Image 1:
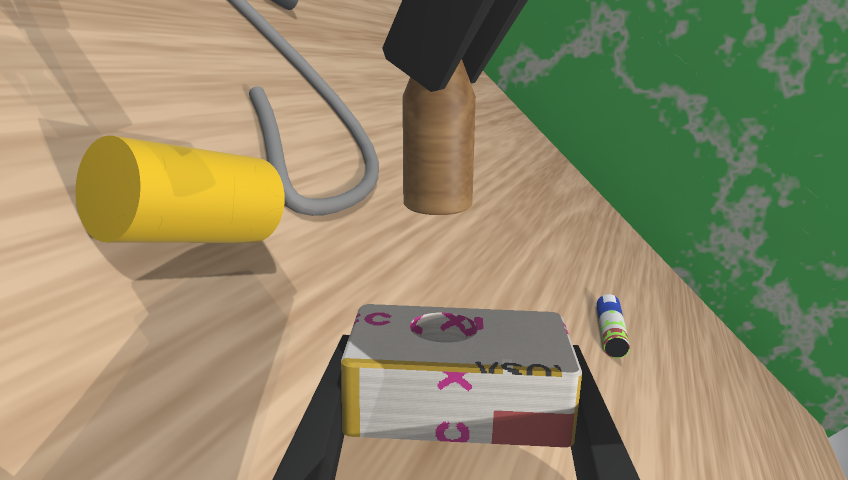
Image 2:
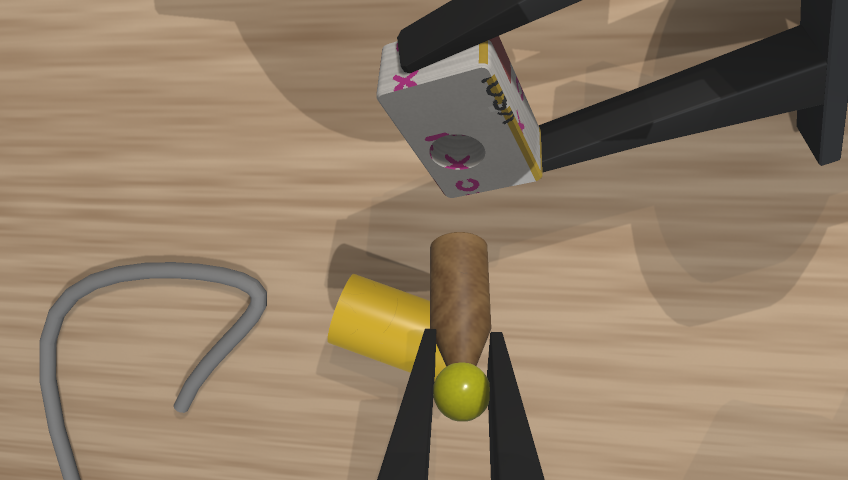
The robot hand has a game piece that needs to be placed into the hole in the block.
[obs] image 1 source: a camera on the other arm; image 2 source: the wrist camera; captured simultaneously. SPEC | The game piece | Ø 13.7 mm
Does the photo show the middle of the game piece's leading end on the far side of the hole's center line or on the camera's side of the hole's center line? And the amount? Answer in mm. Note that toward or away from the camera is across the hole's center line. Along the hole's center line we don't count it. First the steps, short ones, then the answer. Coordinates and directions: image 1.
Image 1: leading end at [437, 204], hole at [443, 326]
Image 2: leading end at [458, 245], hole at [457, 152]
Let g be the gap along the axis, d the offset away from image 1's camera, and s the offset to the right in image 1
s ≈ -2.1 mm
In image 1 it looks 24.0 mm out along the axis: 0.9 g + 0.43 d = 24.0
In image 2 it looks 1.3 mm across the axis (right is positive): -0.92 d - 0.4 s = 1.3
Solving: g = 26.9 mm, d = -0.5 mm
So: camera's side, 0.5 mm
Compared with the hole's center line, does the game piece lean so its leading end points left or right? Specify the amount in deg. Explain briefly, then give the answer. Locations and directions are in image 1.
Leading end at [437, 204]
20 mm back along its center line: [439, 103]
If it were straight, that would be at [441, 103]
The difference has a component of 2.1 px left
At about 5.29 px/mm, that's 2.1 / 5.29 = 0.4 mm
Its rear end leans asin(0.4 / 20) = 1° that way, so its leading end points right
So: right, 1°
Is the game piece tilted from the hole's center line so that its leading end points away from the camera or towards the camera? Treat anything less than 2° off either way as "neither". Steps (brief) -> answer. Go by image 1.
If it were straight, the game piece would be seen about 75° from end-on
It's seen about 72° from end-on
Its rear end leans 75 - 72 = 3° towards the camera, so its leading end points away from the camera
So: away
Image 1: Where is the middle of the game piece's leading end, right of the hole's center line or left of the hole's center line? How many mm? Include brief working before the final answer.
Leading end at [437, 204], hole at [443, 326]
Gap along the axis ≈ 26.9 mm
Pushed straight in, it lands at [433, 327]
Its miss has a component of 10.0 px left
Scale that way ≈ 4.71 px/mm
Offset = 10.0 / 4.71 = 2.1 mm
So: left, 2.1 mm
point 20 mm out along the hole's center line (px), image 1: [447, 237]
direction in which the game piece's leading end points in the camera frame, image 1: [0.00, 0.93, 0.36]
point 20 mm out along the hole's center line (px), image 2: [454, 217]
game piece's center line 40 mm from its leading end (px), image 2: [462, 410]
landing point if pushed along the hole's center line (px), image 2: [462, 157]
